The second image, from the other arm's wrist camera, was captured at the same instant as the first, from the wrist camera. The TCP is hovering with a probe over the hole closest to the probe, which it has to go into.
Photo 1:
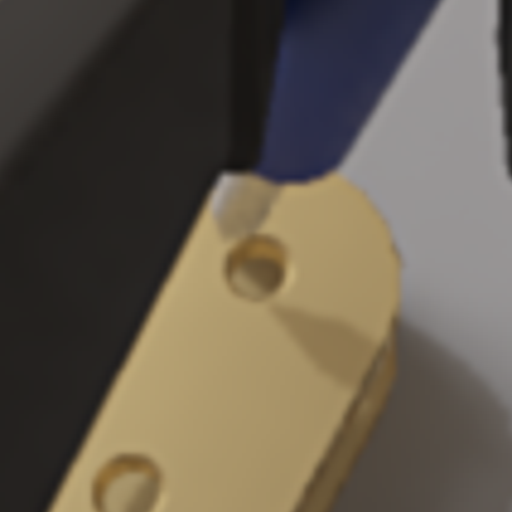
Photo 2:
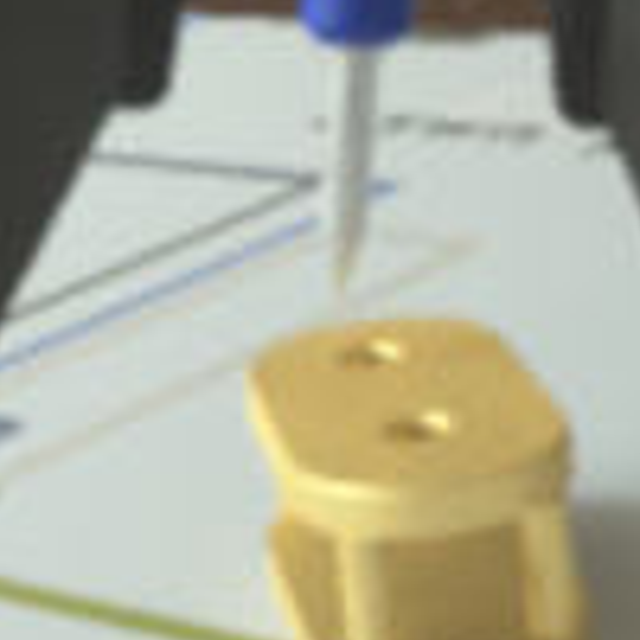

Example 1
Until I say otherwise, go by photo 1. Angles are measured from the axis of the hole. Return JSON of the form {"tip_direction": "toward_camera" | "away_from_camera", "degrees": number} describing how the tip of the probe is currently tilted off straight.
{"tip_direction": "away_from_camera", "degrees": 3}
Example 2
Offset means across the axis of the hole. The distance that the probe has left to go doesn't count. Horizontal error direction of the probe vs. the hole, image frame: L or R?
L
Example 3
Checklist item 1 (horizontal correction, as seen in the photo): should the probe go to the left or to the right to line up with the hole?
Right
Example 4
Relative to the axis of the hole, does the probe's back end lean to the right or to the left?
right
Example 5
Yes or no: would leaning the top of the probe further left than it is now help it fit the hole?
yes
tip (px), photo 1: [224, 238]
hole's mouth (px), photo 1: [259, 267]
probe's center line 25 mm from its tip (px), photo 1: [274, 141]
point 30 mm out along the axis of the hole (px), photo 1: [245, 150]
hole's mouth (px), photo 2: [368, 355]
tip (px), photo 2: [337, 295]
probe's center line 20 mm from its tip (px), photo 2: [350, 118]
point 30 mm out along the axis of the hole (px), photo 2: [336, 100]
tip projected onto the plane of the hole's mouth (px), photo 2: [346, 363]
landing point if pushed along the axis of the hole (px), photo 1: [228, 267]
